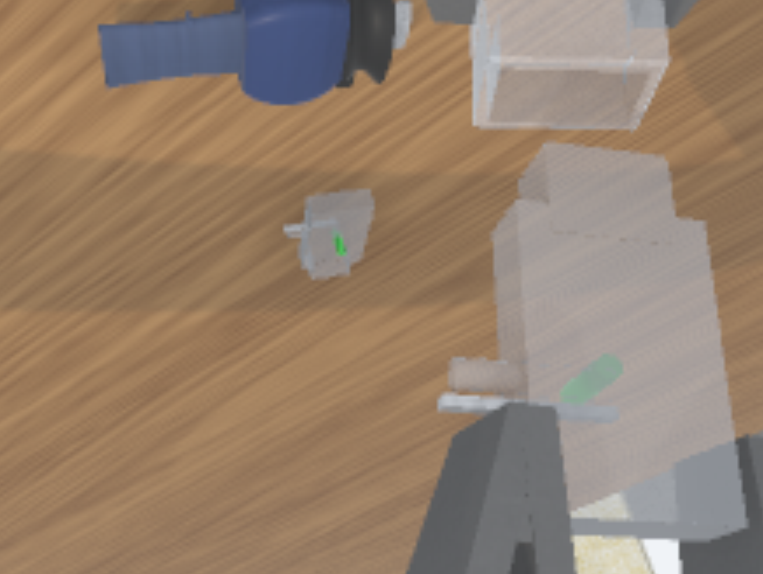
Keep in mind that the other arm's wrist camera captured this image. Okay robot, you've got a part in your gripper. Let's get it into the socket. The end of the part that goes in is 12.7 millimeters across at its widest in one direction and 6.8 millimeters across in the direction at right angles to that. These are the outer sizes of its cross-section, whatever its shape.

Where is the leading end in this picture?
(591, 166)
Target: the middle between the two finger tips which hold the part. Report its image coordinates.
(620, 437)
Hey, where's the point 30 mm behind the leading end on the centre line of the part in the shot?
(619, 459)
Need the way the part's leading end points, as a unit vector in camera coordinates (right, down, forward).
[0.01, -0.93, 0.36]
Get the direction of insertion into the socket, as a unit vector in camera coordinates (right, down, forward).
[0.03, -0.93, 0.36]
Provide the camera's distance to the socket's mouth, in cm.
10.6 cm
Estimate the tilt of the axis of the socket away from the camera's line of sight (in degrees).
54.4°
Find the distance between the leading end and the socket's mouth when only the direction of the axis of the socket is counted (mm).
6.8 mm
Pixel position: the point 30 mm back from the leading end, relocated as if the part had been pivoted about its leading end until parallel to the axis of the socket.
(612, 459)
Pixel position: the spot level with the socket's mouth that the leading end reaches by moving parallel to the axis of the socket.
(586, 108)
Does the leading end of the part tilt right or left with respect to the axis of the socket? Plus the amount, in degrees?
left, 1.1°
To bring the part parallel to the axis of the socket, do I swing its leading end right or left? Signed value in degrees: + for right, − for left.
+1.1
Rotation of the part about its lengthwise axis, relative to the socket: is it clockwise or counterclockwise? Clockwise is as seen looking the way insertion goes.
clockwise
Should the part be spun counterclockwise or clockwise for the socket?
Counterclockwise
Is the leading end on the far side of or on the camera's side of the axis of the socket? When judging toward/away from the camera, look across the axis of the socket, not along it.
far side
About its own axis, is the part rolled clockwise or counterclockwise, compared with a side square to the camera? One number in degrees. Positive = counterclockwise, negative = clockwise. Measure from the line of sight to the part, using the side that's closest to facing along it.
-27.6
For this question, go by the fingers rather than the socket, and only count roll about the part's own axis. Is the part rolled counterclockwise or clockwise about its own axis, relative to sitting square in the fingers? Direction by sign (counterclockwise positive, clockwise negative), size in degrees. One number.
+9.5
